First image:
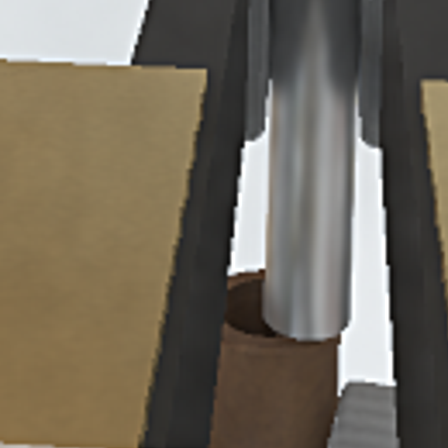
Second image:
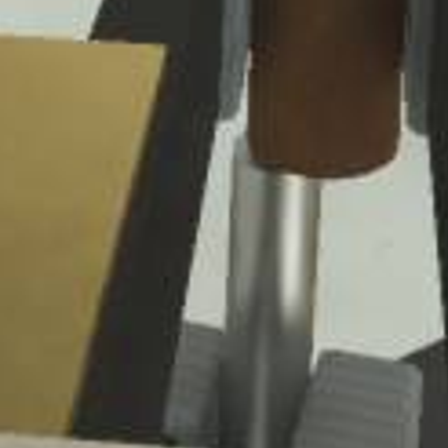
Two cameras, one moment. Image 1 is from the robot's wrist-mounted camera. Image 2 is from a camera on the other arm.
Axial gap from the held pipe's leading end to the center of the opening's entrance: 0 mm
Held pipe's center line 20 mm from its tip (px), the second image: [268, 337]
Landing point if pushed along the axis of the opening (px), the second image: [278, 145]
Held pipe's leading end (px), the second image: [278, 148]
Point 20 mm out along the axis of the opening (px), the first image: [268, 117]
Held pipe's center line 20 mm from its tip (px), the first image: [312, 121]
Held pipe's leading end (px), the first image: [307, 315]
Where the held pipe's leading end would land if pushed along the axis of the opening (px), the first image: [307, 318]
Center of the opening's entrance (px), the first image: [267, 307]
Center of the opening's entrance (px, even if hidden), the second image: [322, 143]
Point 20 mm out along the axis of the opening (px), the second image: [314, 336]
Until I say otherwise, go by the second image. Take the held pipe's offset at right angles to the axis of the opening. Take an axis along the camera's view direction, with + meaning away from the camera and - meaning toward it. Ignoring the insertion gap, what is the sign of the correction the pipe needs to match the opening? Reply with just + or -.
+
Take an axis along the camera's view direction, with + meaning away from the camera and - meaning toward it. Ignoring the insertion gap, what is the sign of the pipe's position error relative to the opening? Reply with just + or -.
-
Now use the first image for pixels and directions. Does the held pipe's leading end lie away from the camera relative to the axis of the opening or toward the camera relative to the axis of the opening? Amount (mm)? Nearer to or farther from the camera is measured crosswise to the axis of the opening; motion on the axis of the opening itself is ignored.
2 mm toward
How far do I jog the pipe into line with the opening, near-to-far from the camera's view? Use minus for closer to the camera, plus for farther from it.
+2 mm
